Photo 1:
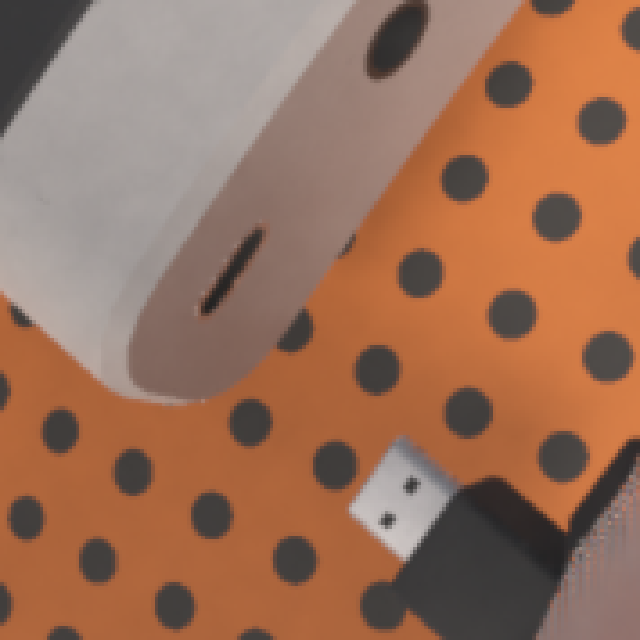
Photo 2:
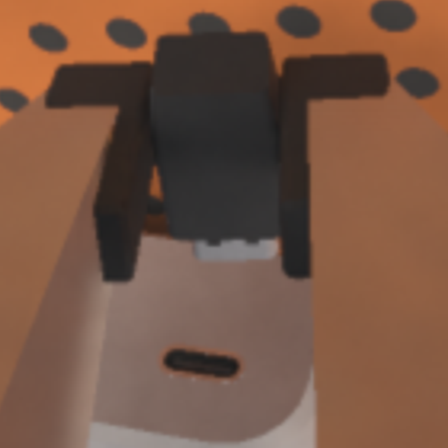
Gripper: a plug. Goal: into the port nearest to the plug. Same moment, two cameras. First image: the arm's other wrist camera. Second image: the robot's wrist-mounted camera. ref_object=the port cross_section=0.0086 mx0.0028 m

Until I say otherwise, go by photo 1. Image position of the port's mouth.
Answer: (232, 271)
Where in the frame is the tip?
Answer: (375, 473)
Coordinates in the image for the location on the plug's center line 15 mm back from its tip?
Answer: (517, 597)
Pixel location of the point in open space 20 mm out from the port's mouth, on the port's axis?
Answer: (416, 415)
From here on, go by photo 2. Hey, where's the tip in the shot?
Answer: (235, 251)
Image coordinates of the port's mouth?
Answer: (201, 363)
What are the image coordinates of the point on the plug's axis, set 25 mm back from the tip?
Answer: (212, 76)
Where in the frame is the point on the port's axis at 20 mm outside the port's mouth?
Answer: (166, 262)
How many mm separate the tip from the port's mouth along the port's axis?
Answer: 19.0 mm
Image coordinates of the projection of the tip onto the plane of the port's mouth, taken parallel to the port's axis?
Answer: (260, 348)
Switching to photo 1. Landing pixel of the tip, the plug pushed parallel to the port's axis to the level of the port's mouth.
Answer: (207, 337)
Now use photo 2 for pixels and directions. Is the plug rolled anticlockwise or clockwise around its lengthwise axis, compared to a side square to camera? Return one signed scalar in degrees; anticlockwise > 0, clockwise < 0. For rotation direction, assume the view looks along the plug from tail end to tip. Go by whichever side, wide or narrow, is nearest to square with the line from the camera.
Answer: -7
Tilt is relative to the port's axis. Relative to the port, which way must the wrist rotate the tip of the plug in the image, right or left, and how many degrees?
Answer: Right, 4 degrees
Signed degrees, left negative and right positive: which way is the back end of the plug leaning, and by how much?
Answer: +4°
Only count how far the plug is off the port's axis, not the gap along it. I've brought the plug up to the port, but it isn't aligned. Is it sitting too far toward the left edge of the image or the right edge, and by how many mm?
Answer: The right edge, 6.7 mm
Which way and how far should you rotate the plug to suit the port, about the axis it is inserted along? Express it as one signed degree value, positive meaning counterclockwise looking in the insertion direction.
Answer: -13°
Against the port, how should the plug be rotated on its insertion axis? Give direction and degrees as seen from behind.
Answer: Clockwise 13°
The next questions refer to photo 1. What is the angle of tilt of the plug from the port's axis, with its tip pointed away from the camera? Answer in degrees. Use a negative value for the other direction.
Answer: -2
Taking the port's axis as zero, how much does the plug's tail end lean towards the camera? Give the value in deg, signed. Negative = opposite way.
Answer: -2
